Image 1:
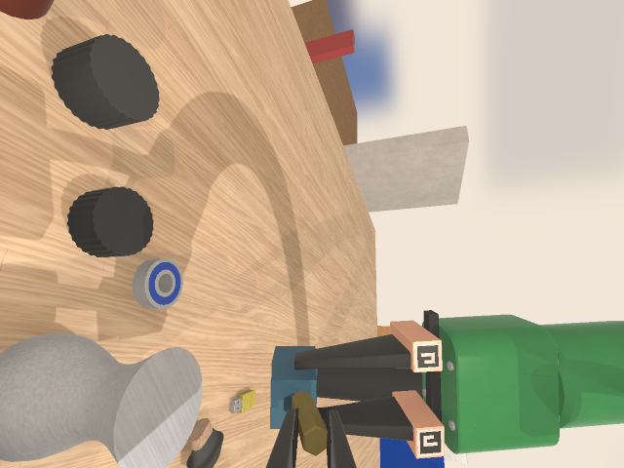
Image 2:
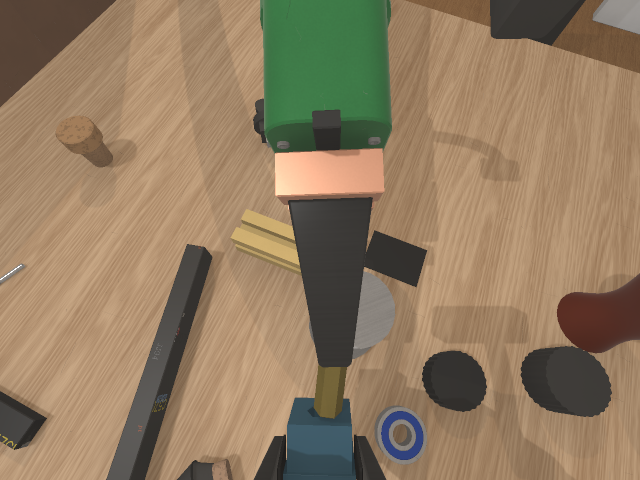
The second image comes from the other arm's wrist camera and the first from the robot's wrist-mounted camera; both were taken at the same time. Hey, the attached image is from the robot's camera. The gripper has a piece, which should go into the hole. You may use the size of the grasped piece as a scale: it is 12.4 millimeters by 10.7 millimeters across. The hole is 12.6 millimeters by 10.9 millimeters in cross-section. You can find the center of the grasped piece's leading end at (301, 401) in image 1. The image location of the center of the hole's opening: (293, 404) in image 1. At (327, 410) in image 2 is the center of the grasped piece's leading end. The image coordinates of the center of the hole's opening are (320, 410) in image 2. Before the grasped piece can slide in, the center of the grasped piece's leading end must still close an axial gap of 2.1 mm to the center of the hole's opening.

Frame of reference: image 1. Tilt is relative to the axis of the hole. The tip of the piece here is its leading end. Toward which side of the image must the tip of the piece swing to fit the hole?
Right
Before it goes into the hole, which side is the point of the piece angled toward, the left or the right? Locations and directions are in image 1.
It's angled toward the left.
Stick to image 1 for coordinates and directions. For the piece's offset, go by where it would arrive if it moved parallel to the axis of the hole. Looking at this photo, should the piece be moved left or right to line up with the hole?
It should be moved left.
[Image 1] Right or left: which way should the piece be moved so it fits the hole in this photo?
left
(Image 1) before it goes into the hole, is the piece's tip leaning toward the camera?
no
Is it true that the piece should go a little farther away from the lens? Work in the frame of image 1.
Yes
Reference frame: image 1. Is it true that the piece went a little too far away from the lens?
No
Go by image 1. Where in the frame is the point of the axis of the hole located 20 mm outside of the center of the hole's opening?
(291, 426)
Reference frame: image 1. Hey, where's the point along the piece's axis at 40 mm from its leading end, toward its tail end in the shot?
(315, 440)
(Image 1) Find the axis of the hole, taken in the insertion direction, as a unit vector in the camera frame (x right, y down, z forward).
[-0.03, -0.01, 1.00]
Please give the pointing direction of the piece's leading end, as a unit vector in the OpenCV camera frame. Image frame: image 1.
[-0.18, 0.10, 0.98]
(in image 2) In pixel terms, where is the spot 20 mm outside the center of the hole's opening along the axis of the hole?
(320, 365)
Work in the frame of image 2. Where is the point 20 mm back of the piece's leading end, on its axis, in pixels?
(332, 368)
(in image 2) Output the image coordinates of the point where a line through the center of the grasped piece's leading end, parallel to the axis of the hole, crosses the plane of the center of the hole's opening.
(327, 415)
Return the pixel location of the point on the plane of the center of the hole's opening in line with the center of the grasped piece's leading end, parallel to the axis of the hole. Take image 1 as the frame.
(301, 399)
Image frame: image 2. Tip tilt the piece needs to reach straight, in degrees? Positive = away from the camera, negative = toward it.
-9.0°
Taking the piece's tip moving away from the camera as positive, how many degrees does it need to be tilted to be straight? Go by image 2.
-9.0°
